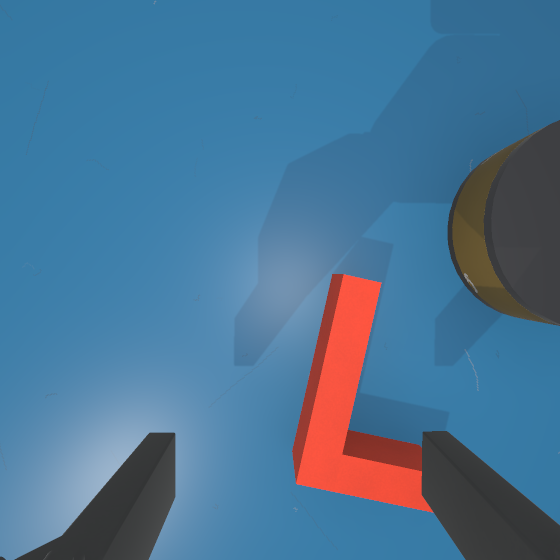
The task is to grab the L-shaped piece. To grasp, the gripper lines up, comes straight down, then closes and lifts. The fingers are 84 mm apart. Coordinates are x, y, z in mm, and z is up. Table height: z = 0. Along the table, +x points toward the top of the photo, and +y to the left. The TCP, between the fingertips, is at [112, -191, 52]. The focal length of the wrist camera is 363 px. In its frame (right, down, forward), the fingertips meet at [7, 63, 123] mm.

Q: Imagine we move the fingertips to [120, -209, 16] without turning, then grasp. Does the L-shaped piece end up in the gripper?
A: Yes

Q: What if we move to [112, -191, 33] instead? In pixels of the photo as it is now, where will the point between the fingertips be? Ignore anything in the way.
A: [297, 438]

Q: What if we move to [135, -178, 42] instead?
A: [263, 387]

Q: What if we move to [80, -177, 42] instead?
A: [259, 538]

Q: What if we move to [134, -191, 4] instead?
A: [291, 365]

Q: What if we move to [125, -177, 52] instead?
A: [259, 427]
